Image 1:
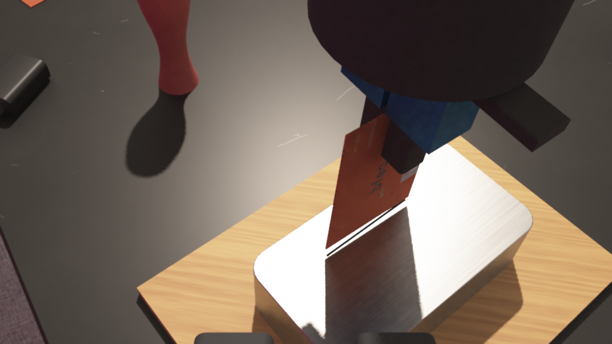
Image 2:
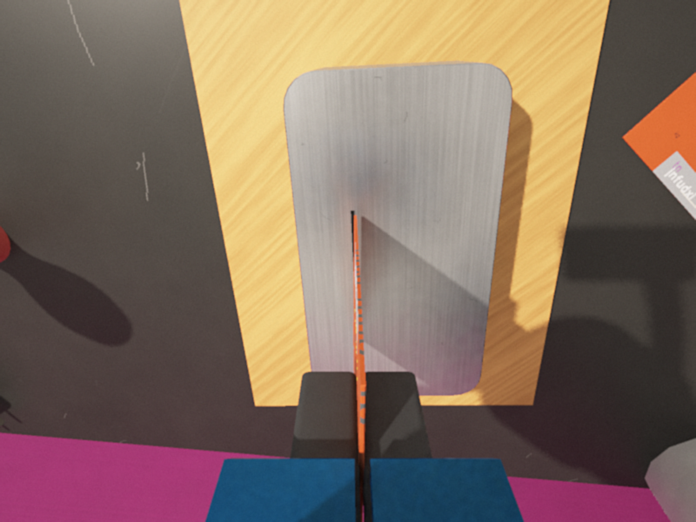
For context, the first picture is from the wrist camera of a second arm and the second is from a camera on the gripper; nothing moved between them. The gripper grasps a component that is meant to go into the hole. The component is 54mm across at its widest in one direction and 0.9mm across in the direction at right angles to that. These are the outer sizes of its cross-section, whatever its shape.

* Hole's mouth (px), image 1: x=367, y=226
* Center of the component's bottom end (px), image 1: x=368, y=222
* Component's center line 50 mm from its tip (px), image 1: x=384, y=161
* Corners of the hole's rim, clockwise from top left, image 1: x=327, y=253, x=403, y=199, x=404, y=201, x=328, y=255
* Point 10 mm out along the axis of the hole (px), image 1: x=369, y=215
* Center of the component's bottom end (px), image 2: x=354, y=282
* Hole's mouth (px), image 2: x=355, y=277
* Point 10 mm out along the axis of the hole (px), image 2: x=354, y=290
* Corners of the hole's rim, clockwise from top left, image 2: x=350, y=213, x=354, y=213, x=359, y=332, x=356, y=332
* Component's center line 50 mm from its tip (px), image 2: x=357, y=370
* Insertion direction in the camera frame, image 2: [0.04, -0.44, 0.90]
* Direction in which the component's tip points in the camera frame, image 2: [0.00, -0.44, 0.90]
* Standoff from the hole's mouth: 4 mm
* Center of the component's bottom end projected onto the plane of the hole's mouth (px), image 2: x=355, y=277
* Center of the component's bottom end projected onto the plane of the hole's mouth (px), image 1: x=367, y=226
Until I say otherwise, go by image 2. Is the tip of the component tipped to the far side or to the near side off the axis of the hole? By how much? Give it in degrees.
0°
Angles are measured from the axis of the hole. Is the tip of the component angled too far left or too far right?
Too far left
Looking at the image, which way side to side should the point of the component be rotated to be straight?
Right
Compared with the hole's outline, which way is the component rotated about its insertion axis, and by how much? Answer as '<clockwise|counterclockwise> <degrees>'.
clockwise 3
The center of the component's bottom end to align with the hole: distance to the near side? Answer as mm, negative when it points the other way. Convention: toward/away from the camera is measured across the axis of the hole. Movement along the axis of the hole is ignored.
0
